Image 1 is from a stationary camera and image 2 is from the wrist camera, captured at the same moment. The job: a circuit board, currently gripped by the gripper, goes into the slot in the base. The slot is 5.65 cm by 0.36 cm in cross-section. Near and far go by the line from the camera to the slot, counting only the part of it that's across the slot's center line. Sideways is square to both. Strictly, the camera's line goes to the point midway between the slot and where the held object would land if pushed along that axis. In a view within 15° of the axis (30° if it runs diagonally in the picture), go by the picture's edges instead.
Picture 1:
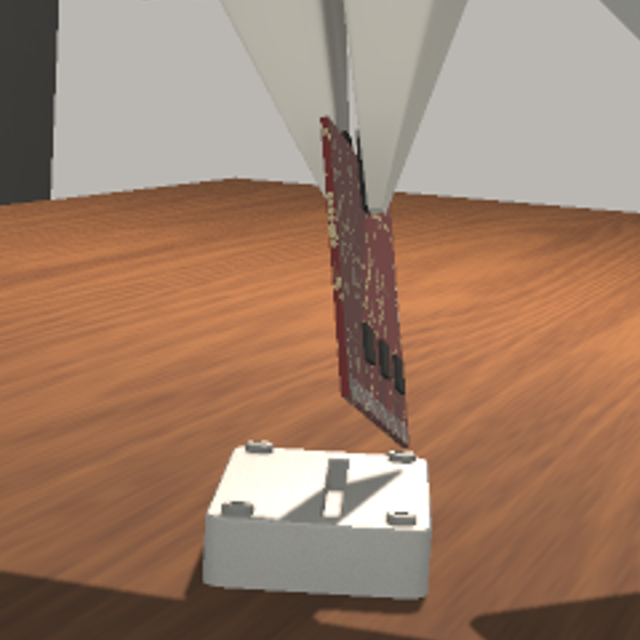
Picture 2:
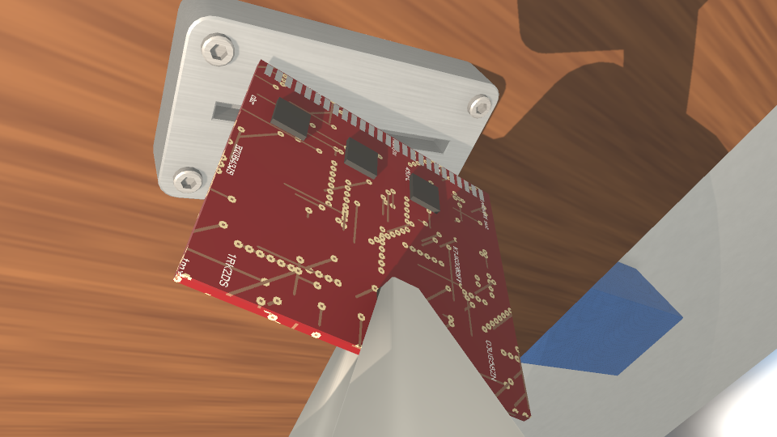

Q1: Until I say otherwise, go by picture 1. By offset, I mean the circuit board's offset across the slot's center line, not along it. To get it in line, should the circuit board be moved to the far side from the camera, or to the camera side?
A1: To the far side from the camera, 1.4 mm.
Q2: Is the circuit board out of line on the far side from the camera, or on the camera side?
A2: On the camera side, 1.4 mm.
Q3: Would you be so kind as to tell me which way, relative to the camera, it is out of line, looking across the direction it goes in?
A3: Toward the camera
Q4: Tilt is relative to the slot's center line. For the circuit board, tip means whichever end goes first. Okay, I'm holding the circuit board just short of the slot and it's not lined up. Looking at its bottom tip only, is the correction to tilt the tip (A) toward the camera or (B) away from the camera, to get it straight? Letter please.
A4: B
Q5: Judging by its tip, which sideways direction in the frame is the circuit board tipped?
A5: Right
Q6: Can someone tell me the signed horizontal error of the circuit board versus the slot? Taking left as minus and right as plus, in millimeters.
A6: +7.2 mm
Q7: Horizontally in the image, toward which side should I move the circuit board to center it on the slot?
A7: The left.
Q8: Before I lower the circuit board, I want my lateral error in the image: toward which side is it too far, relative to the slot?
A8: The right.
